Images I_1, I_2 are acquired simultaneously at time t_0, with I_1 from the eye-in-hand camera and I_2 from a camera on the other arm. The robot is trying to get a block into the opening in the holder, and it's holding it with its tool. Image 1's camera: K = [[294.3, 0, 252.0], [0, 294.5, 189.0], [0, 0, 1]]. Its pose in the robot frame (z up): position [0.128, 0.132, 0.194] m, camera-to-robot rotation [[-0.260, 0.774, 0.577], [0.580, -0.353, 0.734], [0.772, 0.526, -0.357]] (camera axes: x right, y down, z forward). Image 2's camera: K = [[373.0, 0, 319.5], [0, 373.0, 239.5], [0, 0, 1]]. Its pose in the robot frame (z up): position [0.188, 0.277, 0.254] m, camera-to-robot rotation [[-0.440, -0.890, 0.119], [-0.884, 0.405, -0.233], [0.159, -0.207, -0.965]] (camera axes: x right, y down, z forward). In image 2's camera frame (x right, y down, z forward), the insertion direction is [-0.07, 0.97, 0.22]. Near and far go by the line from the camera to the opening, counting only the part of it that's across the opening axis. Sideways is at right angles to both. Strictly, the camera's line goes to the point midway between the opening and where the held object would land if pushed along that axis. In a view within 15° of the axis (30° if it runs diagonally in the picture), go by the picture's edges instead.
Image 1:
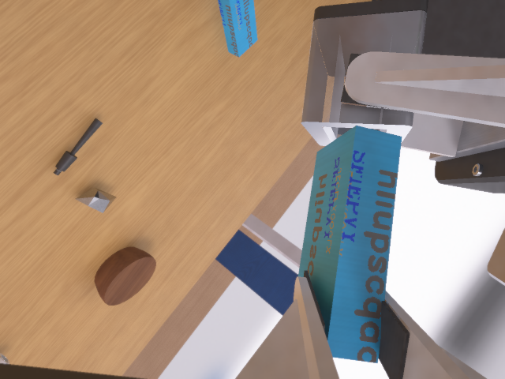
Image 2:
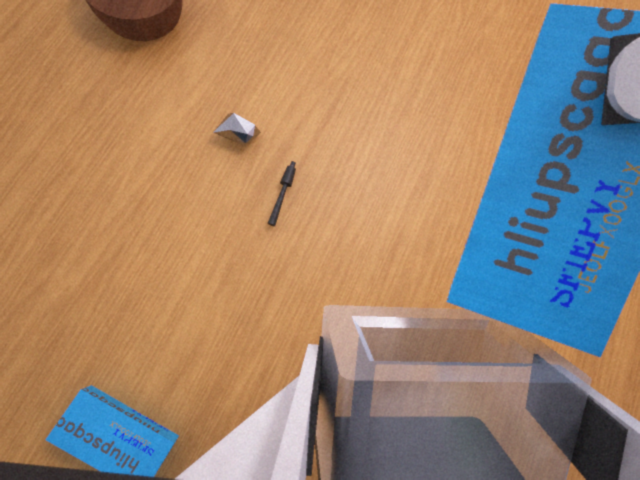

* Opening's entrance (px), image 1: (354, 138)
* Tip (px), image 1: (353, 145)
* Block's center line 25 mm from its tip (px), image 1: (343, 220)
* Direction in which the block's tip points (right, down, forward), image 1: [0.18, -0.97, 0.15]
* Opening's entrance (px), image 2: (437, 337)
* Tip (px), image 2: (514, 318)
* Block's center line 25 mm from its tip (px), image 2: (557, 208)
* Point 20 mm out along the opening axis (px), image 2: (451, 249)
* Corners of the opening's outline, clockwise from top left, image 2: (360, 319), (486, 322), (528, 358), (376, 355)
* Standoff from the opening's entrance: 5 mm
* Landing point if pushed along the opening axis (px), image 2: (510, 340)
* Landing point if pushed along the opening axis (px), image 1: (355, 128)
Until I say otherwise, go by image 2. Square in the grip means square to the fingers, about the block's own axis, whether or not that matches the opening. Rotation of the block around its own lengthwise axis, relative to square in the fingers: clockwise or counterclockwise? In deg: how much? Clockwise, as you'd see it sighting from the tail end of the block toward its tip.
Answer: 11° clockwise
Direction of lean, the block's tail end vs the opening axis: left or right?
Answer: Right
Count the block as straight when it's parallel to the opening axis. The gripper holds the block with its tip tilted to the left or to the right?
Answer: The tip is tilted to the left.
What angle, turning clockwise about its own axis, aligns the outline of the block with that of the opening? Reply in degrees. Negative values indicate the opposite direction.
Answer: -28
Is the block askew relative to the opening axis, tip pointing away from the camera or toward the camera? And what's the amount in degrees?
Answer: 5° toward
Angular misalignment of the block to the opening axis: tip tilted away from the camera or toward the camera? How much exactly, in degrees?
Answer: 5° toward
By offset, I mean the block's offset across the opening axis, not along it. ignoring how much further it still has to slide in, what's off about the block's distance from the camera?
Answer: it's too far
